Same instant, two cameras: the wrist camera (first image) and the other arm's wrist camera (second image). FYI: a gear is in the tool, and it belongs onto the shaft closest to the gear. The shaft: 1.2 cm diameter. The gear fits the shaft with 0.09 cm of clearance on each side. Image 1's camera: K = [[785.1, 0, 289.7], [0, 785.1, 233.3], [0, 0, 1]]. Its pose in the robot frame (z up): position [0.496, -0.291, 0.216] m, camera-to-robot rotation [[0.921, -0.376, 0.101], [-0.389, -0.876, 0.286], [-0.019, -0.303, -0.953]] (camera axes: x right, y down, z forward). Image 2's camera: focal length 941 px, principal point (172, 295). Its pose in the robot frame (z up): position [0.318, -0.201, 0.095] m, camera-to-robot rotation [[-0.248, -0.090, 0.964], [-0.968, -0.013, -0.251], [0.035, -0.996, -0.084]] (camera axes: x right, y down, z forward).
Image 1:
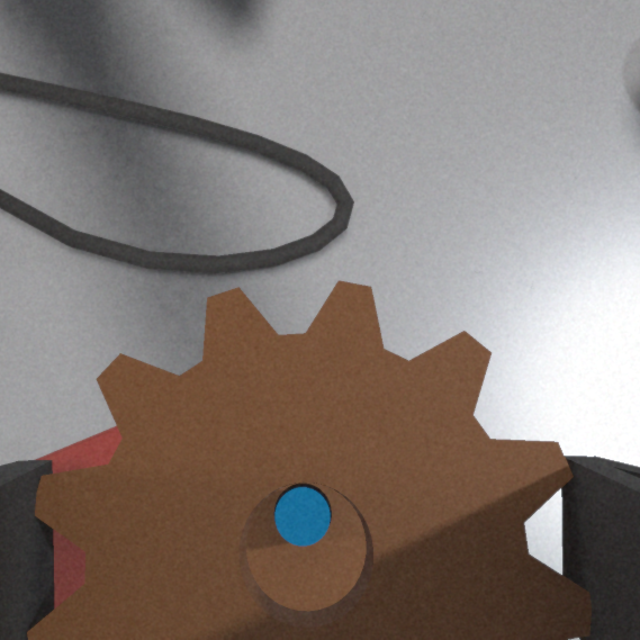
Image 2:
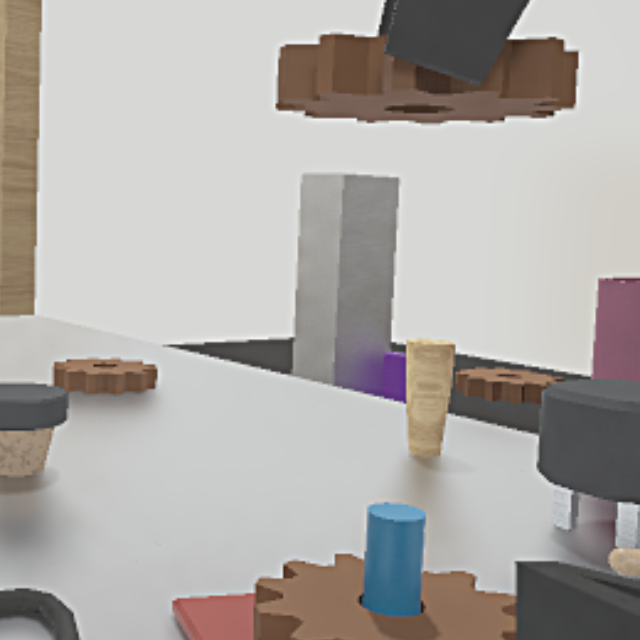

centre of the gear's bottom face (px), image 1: (306, 545)
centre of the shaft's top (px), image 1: (302, 516)
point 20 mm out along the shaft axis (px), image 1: (302, 520)
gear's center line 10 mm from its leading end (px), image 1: (306, 552)
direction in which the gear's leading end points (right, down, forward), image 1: [0.02, 0.30, 0.95]
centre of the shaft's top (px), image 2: (396, 511)
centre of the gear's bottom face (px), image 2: (418, 109)
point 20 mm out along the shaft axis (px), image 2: (401, 417)
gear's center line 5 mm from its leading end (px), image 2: (420, 84)
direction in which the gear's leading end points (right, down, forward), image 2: [-0.04, 1.00, 0.08]
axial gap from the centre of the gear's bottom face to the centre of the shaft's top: 83.2 mm
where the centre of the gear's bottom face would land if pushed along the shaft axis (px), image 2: (396, 510)
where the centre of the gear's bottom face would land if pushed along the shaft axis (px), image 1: (305, 516)
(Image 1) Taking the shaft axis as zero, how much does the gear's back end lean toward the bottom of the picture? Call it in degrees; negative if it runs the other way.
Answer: 0
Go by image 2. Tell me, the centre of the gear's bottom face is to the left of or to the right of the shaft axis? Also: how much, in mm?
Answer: left, 0.1 mm
